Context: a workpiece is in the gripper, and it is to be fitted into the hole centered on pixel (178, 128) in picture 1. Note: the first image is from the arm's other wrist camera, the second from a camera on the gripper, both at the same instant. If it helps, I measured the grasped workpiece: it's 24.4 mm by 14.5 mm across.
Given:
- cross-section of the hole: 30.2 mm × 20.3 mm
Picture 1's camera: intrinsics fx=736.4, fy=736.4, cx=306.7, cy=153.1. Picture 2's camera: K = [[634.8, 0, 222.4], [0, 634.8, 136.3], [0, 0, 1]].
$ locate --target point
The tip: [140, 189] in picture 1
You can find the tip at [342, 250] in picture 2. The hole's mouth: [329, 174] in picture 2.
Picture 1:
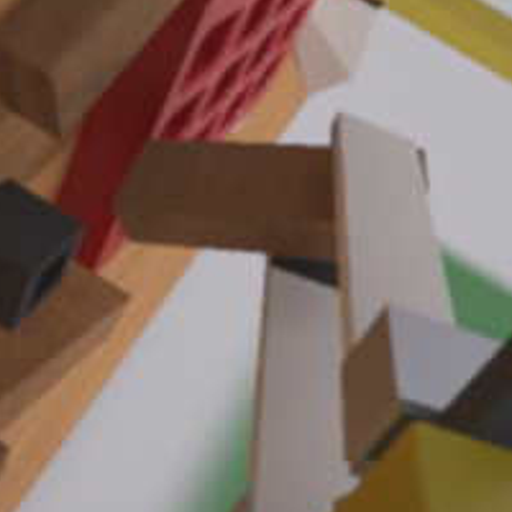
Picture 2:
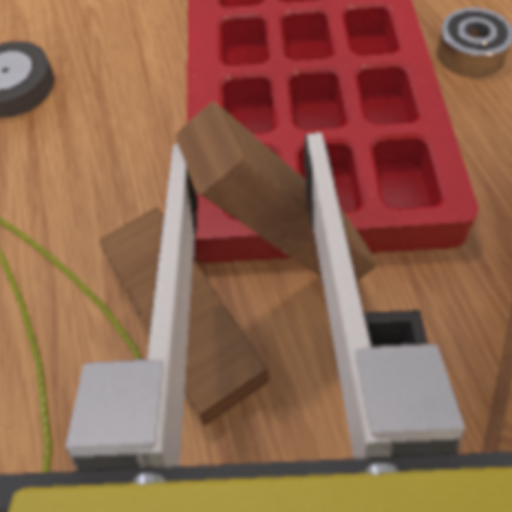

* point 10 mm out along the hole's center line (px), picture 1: [207, 145]
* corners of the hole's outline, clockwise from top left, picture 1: [166, 120], [211, 82], [187, 134], [142, 176]
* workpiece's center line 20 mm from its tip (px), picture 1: [214, 194]
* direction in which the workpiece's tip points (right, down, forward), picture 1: [-0.95, -0.04, 0.29]
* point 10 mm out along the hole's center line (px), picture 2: [330, 158]
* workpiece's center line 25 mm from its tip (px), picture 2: [300, 218]
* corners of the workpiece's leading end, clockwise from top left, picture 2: [309, 236], [343, 209], [378, 265], [341, 293]
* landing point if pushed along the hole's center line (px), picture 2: [341, 258]
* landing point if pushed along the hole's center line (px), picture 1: [121, 177]
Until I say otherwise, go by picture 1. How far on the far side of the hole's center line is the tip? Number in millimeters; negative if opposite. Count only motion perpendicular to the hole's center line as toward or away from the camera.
-27
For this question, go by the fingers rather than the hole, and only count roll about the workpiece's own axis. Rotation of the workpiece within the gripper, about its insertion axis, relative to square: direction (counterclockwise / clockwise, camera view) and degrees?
counterclockwise, 20°
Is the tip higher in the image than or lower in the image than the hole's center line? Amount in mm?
19 mm lower
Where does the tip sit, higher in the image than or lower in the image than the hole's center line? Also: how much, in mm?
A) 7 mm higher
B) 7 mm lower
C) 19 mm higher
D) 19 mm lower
D
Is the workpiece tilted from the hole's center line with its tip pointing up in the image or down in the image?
down
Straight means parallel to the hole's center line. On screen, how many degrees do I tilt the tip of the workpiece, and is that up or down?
25°, up
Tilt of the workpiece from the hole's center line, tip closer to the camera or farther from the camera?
farther
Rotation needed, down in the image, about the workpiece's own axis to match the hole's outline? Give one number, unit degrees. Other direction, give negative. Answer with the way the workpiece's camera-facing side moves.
-20
